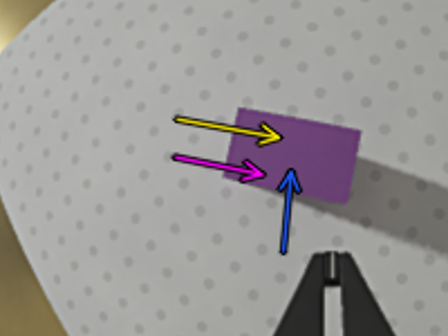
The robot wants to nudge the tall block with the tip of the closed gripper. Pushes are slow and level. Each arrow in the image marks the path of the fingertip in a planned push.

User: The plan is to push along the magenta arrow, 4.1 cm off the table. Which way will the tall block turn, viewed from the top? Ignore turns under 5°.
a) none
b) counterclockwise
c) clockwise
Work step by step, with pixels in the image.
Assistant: The push goes from (175, 157) to (261, 174).
In the image, it goes mostly right.
The center of mass is at (298, 163).
The push's line passes below the center of mass.
Pushing right, below the center of mass, turns it counterclockwise.
Answer: b
